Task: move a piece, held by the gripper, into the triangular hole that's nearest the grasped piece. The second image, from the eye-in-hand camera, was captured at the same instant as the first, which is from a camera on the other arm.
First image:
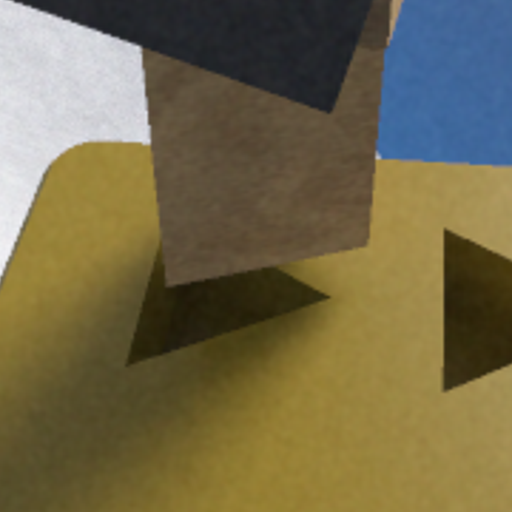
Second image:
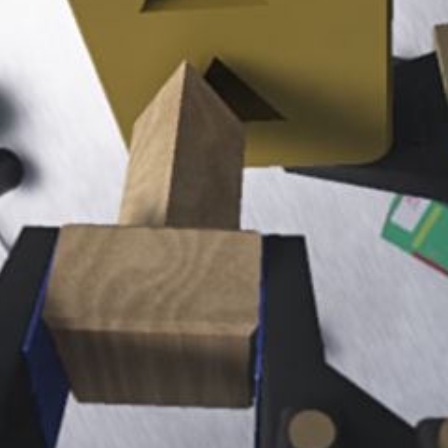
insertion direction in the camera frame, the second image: [0.02, -0.77, 0.64]
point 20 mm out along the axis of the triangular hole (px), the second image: [218, 201]
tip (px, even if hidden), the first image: [254, 232]
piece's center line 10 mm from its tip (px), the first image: [252, 153]
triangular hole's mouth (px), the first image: [208, 287]
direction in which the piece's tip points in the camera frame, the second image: [0.03, -0.75, 0.66]
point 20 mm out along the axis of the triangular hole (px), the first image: [191, 123]
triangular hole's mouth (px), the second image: [225, 101]
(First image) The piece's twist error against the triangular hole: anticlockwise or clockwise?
The twist error is clockwise.
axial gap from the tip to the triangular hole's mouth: 2 mm
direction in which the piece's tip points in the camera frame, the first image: [-0.02, 0.77, 0.63]
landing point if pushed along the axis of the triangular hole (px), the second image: [190, 89]
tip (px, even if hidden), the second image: [189, 100]
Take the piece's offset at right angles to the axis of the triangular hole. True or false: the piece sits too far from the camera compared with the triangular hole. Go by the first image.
True
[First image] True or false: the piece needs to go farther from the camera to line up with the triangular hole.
False
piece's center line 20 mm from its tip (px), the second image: [177, 201]
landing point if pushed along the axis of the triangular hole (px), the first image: [255, 249]
